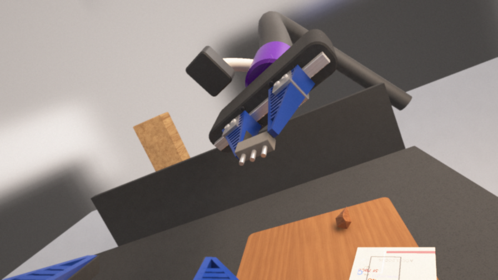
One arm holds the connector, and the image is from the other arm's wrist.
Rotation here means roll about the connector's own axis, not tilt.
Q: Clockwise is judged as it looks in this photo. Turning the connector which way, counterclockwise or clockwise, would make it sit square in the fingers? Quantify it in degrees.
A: Counterclockwise, 16°
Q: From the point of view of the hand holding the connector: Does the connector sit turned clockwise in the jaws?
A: No
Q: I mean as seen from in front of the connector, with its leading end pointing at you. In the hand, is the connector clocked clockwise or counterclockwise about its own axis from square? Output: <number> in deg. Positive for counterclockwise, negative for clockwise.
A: -16
